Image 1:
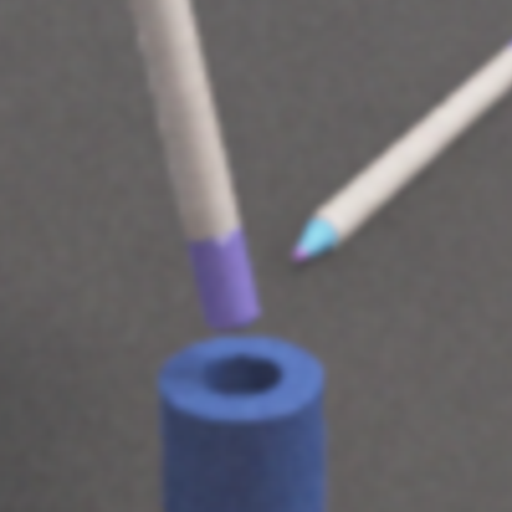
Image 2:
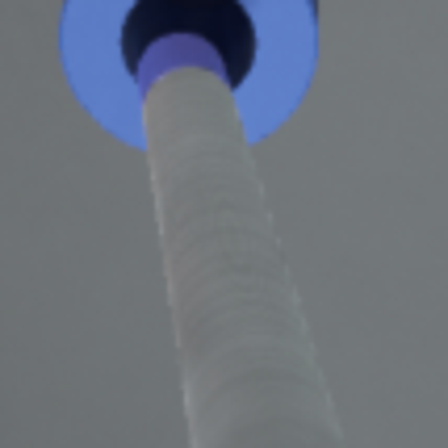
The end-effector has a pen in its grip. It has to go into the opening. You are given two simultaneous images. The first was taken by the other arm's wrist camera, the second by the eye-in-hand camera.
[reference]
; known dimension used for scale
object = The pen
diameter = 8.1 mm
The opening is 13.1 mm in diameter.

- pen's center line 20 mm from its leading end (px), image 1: x=204, y=197
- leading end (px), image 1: x=233, y=322
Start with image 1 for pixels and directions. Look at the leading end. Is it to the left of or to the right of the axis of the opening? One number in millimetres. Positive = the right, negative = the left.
-0.9
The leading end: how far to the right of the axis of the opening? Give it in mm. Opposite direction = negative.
-0.9
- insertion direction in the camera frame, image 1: [0.02, 0.96, 0.29]
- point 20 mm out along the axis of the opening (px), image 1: x=237, y=254
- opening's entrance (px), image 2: x=188, y=43
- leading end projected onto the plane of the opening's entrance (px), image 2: x=184, y=34
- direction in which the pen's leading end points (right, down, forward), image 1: [0.21, 0.96, 0.19]
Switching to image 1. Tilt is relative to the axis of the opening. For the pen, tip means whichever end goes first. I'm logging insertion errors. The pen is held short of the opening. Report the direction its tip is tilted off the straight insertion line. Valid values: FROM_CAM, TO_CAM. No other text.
TO_CAM
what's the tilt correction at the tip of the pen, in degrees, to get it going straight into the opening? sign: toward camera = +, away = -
-6.0°
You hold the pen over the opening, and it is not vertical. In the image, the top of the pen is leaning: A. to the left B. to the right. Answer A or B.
A
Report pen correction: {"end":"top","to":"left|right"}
{"end":"top","to":"right"}
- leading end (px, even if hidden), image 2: x=180, y=73
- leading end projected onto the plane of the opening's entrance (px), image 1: x=234, y=376
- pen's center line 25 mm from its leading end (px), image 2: x=196, y=143
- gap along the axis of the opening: 9.1 mm
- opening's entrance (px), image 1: x=240, y=375
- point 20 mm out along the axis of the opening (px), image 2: x=178, y=134
